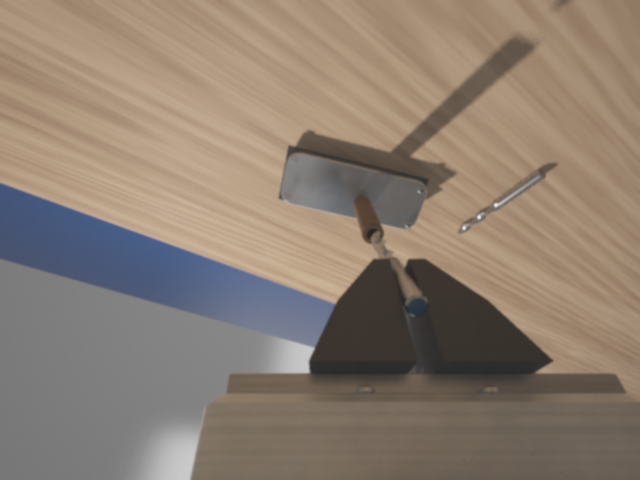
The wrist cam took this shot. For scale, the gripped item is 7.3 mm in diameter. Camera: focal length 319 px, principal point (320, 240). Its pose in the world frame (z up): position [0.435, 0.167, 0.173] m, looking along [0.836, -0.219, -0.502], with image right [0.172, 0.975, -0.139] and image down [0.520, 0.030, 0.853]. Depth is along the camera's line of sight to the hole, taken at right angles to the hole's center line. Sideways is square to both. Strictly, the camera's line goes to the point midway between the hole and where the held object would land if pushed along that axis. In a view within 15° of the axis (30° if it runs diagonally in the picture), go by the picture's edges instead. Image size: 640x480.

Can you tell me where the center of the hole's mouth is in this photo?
(373, 234)
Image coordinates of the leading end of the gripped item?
(375, 236)
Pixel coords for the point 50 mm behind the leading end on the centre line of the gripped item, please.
(393, 267)
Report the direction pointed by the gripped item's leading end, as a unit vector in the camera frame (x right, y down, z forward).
[0.02, -0.26, 0.97]
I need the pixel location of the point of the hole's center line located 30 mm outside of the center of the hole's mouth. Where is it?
(381, 258)
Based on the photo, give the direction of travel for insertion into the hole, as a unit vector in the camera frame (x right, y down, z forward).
[0.01, -0.41, 0.91]
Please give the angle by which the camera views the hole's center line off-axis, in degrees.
25°
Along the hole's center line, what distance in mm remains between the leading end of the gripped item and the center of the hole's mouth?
9 mm
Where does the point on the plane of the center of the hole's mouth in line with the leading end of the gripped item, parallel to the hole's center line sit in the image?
(372, 230)
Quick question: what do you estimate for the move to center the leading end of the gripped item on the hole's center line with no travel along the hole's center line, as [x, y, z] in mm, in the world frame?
[2.1, 0.1, 1.4]
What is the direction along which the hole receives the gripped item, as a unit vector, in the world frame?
[0.55, -0.21, -0.81]
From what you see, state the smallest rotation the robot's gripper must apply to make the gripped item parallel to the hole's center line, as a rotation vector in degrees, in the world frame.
[1, 9, -2]
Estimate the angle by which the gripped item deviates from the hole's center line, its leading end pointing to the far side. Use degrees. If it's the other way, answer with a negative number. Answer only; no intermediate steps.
+9
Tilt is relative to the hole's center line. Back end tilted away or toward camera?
toward
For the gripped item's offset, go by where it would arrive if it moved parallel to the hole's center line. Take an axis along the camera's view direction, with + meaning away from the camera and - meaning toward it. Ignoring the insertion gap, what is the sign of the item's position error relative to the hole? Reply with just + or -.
-
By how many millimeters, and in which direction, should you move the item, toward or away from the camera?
2 mm away from the camera
